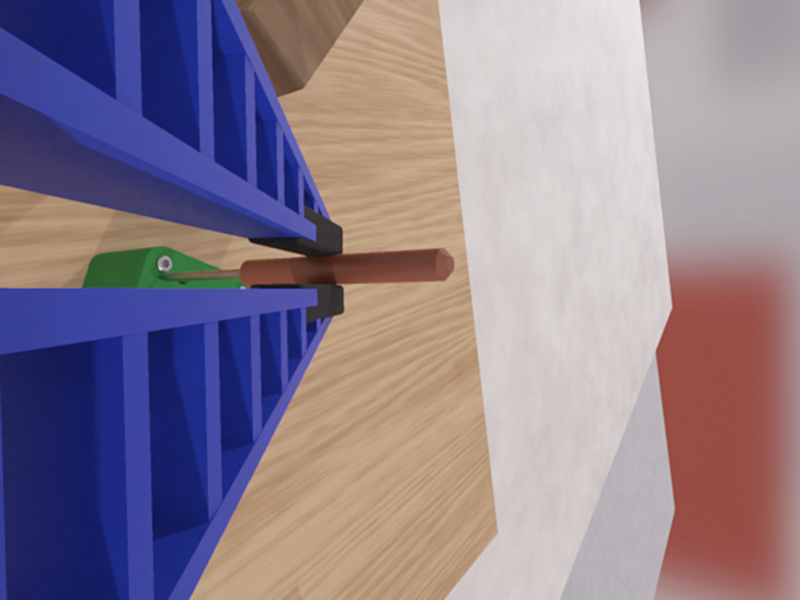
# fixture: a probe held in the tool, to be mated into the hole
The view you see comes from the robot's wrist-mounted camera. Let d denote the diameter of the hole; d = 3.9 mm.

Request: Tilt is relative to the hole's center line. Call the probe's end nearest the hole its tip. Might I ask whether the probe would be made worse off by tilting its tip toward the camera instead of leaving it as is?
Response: Yes
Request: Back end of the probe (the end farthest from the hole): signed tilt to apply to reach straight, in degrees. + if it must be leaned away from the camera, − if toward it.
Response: -6°
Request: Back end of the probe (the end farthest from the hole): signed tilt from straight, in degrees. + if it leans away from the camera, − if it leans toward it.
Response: 6°
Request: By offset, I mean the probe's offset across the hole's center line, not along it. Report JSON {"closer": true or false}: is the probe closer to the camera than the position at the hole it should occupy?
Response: {"closer": true}
